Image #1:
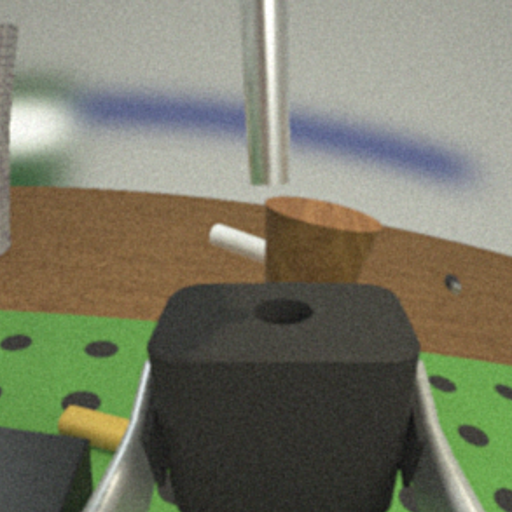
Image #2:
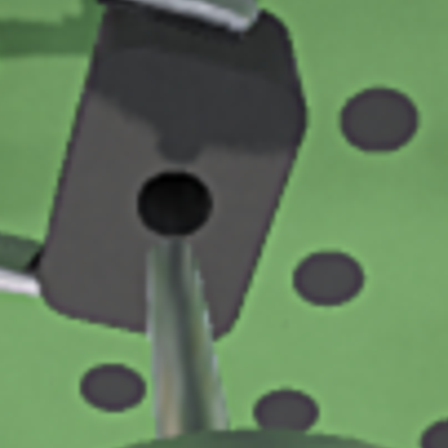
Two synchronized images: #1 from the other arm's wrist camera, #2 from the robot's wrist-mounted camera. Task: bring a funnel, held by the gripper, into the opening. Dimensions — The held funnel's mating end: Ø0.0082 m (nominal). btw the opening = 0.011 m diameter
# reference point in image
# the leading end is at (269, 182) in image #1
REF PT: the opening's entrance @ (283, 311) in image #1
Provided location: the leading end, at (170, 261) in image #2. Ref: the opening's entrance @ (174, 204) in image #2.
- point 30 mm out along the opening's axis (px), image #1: (283, 145)
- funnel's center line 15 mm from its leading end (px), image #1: (266, 92)
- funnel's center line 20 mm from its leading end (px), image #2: (180, 334)
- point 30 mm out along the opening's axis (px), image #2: (171, 298)
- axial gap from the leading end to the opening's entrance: 23.8 mm
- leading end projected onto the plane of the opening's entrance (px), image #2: (173, 190)
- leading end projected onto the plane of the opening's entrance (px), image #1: (271, 312)

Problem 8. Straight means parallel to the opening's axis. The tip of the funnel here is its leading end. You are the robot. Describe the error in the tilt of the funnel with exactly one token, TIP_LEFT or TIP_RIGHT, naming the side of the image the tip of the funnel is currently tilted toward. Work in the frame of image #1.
TIP_RIGHT

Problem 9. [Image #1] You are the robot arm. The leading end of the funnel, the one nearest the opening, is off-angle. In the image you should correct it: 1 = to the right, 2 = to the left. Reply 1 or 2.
2

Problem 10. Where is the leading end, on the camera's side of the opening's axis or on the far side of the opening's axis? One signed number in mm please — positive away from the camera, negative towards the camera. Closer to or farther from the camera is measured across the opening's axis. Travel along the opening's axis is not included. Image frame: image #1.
-0.8
